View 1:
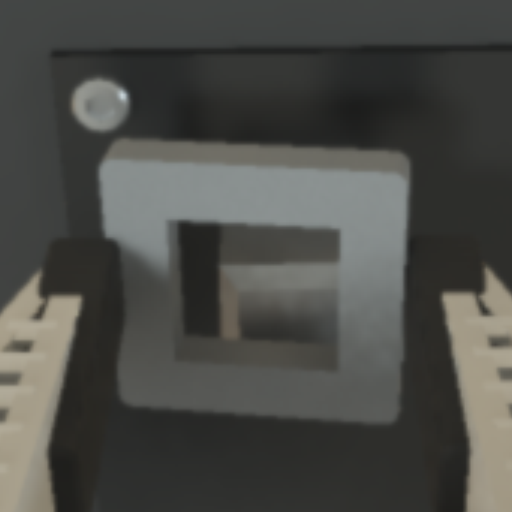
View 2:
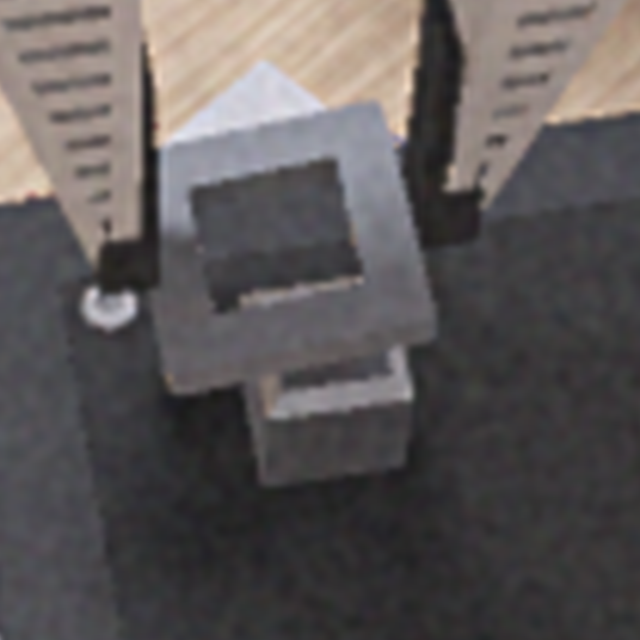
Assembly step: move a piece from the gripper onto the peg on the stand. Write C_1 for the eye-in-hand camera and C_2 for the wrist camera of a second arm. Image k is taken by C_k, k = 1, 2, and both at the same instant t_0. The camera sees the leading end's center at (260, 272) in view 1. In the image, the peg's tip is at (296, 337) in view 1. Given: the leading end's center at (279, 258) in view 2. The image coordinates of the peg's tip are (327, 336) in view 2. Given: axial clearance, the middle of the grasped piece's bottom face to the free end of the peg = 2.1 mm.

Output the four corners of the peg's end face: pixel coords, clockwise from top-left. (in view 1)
(237, 290), (355, 289), (353, 383), (240, 384)
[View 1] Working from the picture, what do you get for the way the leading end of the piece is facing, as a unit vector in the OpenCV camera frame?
[0.13, -0.51, 0.85]
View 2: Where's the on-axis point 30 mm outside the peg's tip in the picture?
(341, 177)
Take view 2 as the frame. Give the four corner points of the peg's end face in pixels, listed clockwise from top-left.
(261, 297), (371, 281), (394, 376), (282, 392)
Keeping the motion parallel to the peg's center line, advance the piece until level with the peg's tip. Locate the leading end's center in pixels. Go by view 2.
(278, 268)
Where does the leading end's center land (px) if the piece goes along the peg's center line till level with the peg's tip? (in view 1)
(261, 262)
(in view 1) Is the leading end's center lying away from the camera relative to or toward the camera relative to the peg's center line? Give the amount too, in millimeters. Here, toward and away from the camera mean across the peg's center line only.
Toward, 9.9 mm
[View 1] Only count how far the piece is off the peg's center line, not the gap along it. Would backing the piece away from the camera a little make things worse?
No
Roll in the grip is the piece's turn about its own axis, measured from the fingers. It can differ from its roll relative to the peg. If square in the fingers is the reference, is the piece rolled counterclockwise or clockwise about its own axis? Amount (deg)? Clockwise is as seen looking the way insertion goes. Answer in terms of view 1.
0.0 degrees
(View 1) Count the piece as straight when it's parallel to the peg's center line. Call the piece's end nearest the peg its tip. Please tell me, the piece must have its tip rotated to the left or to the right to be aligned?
To the left.
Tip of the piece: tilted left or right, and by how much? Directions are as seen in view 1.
Right by 7.2°
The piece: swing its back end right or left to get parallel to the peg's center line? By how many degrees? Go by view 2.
Right, 7.1 degrees
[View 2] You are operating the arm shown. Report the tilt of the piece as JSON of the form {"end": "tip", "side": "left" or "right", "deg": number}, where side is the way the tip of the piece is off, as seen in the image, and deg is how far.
{"end": "tip", "side": "right", "deg": 7.1}
